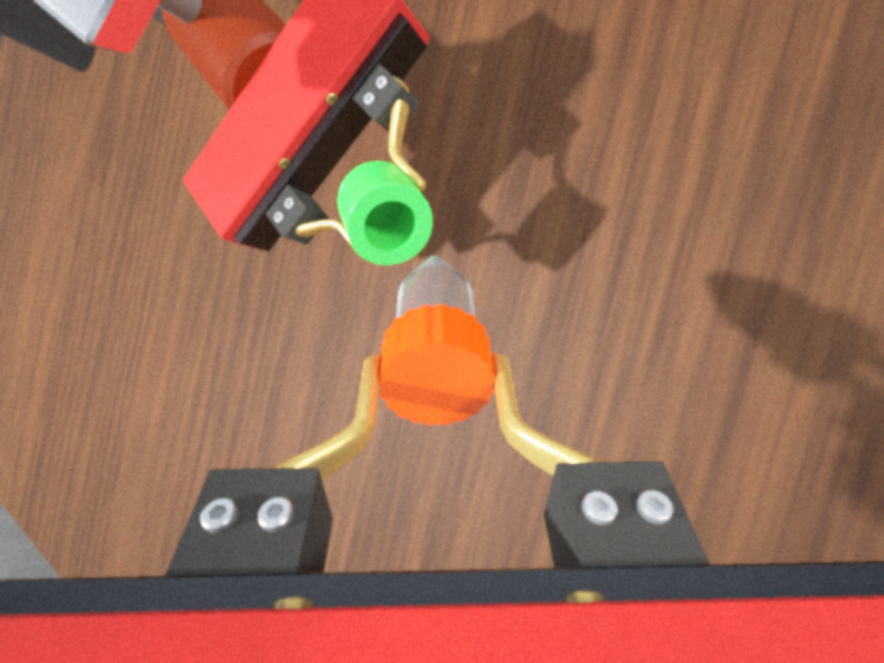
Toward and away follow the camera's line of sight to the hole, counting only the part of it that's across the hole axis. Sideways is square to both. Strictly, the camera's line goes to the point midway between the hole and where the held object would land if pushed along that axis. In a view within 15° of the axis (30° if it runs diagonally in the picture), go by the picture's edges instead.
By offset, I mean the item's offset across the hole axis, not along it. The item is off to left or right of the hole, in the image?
Right
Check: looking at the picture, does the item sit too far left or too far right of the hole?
Too far right
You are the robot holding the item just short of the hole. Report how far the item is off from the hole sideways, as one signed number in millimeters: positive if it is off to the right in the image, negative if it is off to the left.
+6.9 mm
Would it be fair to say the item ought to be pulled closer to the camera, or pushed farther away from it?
pushed
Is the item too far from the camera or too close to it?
Too close to the camera, by 7.9 mm.
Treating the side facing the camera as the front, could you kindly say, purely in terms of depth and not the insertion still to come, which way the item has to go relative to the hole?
Toward the back
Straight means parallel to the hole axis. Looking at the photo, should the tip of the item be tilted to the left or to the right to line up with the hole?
To the left.
